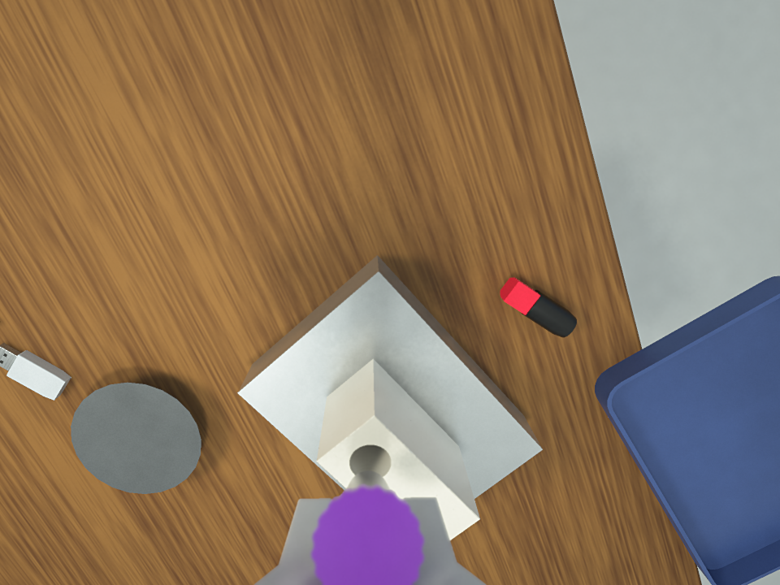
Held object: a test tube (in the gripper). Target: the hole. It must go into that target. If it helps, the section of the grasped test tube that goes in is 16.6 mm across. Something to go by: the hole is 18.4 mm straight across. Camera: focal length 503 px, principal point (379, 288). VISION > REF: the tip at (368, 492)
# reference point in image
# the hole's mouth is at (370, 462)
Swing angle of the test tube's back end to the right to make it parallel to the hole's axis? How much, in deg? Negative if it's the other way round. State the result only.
0
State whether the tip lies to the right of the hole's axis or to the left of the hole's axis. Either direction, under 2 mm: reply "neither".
neither
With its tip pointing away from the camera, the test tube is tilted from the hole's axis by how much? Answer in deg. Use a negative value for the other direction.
+34
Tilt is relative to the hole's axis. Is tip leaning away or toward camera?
away
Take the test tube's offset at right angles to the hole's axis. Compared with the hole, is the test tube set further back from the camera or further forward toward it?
Further forward
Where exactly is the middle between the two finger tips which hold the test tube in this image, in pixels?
(367, 525)
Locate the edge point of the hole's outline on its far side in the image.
(370, 480)
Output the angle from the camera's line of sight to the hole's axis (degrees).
36 degrees
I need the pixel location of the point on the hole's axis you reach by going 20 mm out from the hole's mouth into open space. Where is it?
(370, 494)
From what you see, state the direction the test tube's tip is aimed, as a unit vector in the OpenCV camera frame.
[-0.02, 0.30, 0.95]
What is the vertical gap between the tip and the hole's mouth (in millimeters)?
20.6 mm
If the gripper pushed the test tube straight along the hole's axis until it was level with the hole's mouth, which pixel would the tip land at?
(368, 460)
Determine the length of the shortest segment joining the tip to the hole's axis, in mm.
1.6 mm
